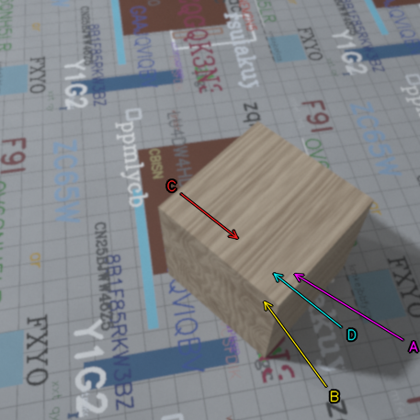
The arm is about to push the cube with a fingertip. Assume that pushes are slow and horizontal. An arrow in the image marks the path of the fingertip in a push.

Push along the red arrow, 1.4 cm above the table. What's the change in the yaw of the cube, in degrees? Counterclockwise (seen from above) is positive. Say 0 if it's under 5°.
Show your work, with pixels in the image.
The push goes from [181, 193] to [237, 238].
In the image, it goes mostly right.
The center of mass is at [261, 240]. Projected to the push's height, it's at [258, 256].
The push's line passes through the center of mass.
Pushing right, through the center of mass, slides it with almost no turn.
Answer: 0
